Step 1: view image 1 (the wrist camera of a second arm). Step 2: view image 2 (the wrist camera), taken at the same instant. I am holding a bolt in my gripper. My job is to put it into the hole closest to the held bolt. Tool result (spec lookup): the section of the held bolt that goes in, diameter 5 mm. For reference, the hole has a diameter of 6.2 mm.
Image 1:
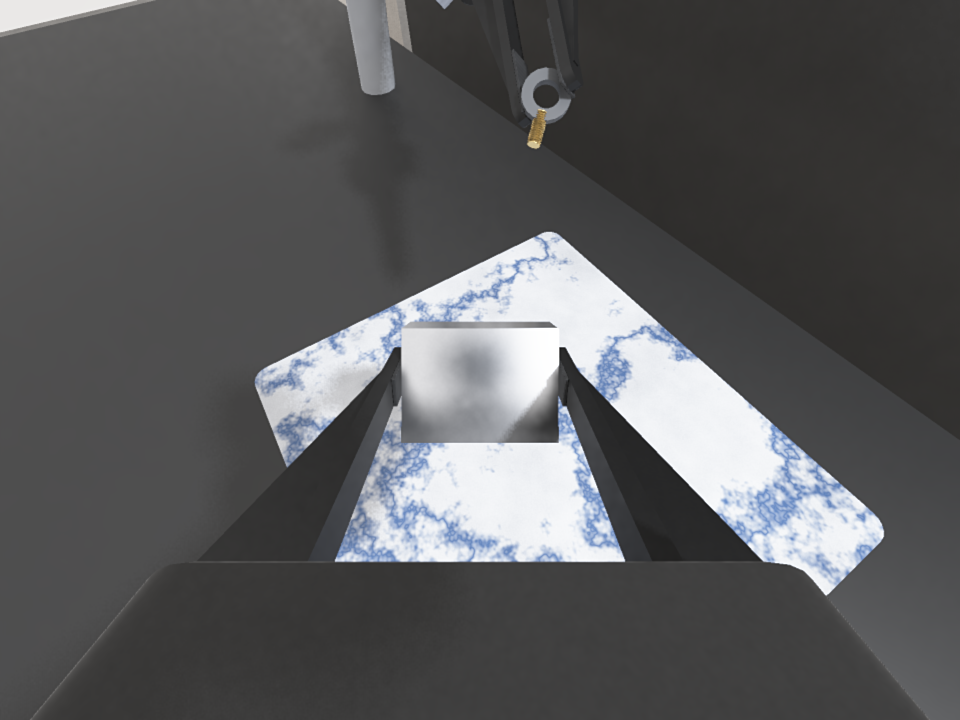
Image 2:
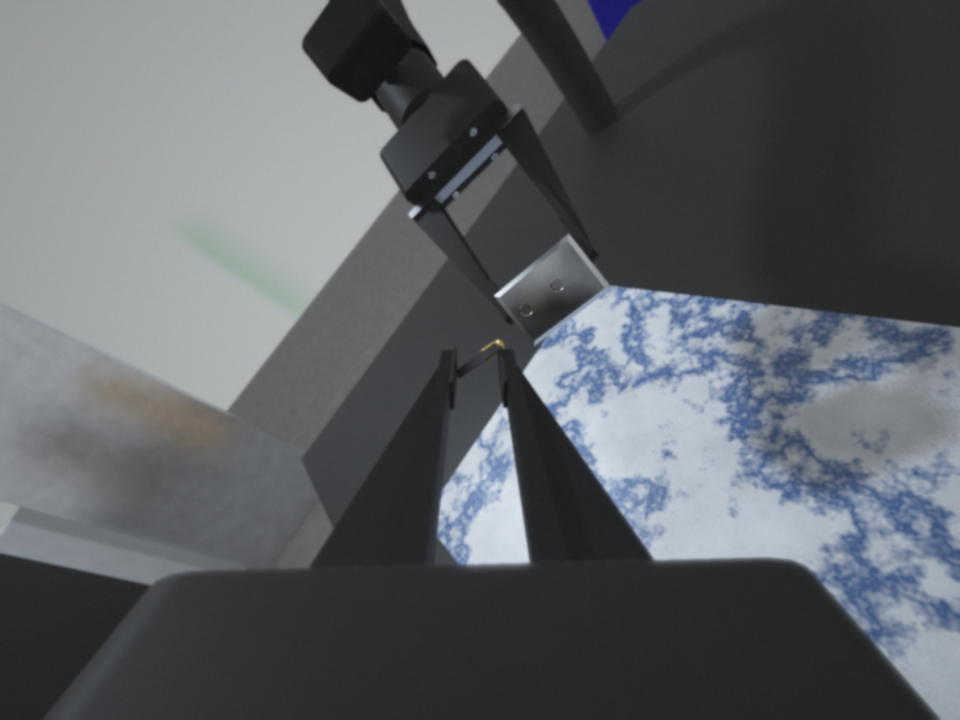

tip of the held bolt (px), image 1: (533,145)
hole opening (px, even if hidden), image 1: (522,325)
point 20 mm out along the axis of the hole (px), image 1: (522,269)
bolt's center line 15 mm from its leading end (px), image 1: (544,103)
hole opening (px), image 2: (526,309)
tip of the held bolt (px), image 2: (499,345)
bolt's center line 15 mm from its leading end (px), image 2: (480,358)
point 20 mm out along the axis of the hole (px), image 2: (521,315)
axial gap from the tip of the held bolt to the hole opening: 65.5 mm
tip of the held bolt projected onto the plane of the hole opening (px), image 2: (522,316)
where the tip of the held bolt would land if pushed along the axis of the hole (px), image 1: (533,326)

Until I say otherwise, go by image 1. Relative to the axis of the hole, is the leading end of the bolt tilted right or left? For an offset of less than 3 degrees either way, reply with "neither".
left

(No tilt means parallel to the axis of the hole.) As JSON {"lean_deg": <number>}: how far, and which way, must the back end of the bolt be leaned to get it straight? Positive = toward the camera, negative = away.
{"lean_deg": -4}

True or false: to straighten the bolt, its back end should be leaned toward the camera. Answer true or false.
false

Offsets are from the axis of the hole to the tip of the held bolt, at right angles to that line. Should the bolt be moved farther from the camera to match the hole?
No

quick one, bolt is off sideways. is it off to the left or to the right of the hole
to the right

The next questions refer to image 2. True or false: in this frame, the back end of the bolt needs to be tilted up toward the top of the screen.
True

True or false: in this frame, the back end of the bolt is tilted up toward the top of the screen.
False
